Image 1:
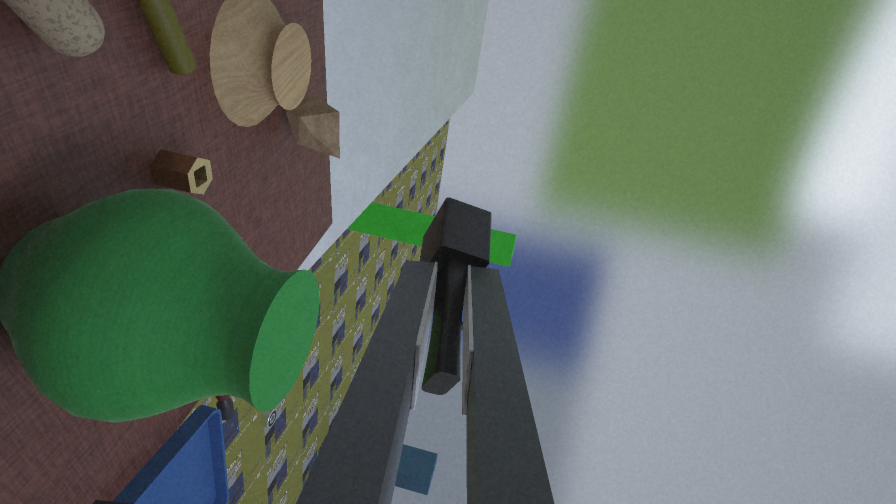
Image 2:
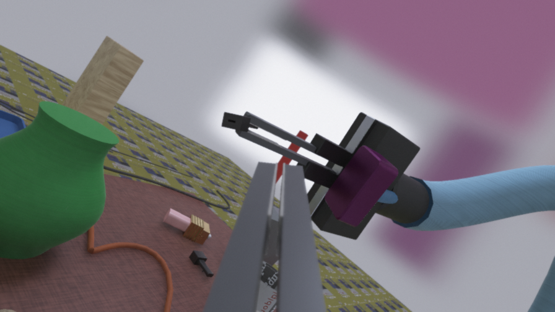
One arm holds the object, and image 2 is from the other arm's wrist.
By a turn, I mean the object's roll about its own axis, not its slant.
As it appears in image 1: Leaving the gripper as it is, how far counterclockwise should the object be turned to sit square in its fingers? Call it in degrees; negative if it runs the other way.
+19.5

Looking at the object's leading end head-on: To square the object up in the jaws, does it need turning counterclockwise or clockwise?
clockwise
